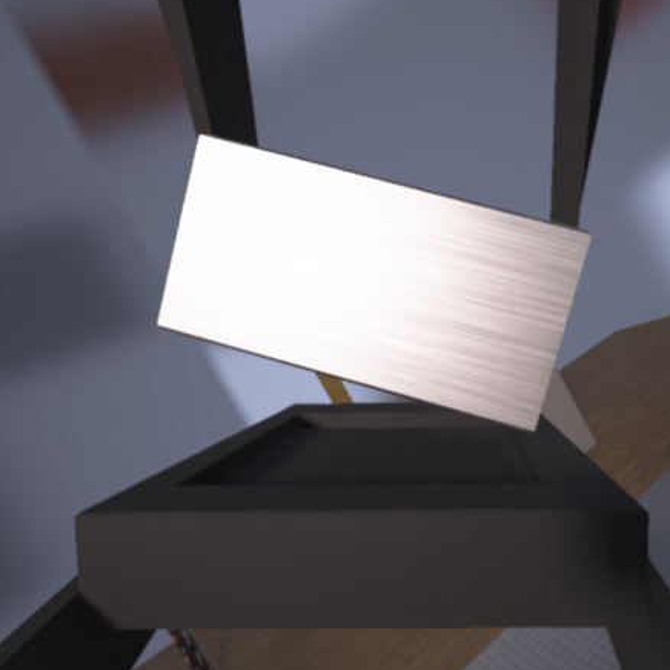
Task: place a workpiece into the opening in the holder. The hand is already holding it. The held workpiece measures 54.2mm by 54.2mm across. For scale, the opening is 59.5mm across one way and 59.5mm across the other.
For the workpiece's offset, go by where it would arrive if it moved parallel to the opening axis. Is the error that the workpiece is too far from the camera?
No
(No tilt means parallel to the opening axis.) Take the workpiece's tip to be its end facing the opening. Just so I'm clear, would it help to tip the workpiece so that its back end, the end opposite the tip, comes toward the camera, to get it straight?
No
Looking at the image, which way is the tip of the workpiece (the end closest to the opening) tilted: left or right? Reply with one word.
left
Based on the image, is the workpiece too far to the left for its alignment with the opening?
Yes
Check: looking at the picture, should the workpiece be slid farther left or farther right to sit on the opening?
Farther right
